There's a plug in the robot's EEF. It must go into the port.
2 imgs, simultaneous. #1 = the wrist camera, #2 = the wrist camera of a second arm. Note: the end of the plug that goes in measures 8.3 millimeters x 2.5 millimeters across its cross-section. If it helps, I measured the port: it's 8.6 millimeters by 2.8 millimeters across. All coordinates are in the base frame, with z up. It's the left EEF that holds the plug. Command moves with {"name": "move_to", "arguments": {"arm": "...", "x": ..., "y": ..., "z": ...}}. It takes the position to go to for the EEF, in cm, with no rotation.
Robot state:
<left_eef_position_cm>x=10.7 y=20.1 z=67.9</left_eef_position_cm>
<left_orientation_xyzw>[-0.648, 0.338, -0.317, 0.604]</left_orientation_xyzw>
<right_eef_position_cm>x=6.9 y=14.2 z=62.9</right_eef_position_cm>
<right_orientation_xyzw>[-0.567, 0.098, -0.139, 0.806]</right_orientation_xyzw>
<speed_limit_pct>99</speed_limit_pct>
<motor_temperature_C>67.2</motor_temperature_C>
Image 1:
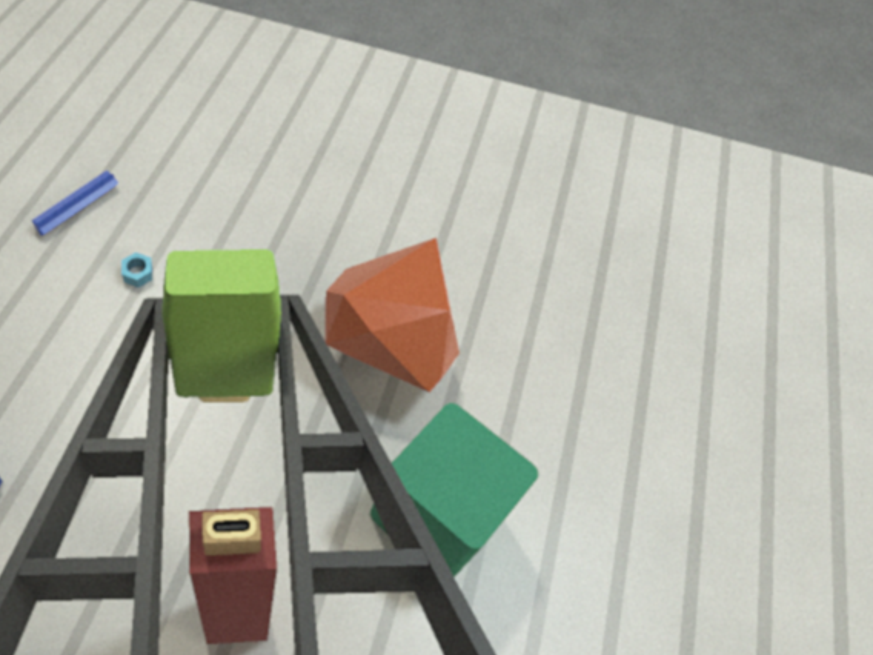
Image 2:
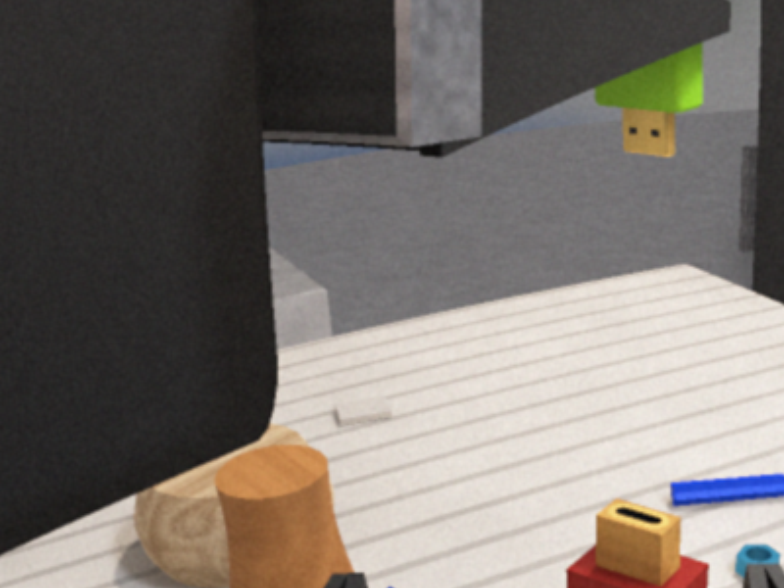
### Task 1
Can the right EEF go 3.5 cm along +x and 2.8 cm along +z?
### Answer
{"name": "move_to", "arguments": {"arm": "right", "x": 10.4, "y": 14.2, "z": 65.7}}
